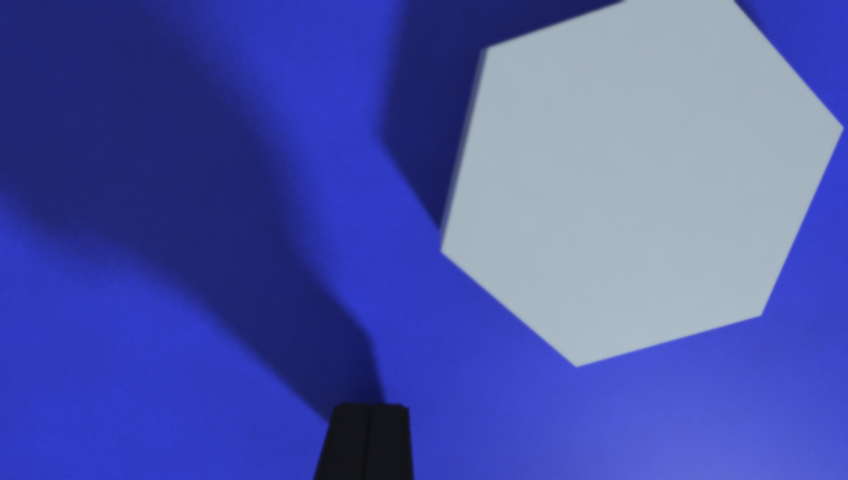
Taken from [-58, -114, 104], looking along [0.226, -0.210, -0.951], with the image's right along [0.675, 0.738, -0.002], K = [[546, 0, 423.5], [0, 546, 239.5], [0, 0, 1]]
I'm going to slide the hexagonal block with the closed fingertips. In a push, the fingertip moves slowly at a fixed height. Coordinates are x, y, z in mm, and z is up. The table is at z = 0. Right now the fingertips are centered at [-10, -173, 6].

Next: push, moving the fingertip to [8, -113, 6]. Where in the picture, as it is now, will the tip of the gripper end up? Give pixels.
[655, 314]

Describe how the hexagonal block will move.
It slides, and turns counterclockwise by about 35° (seen from above).
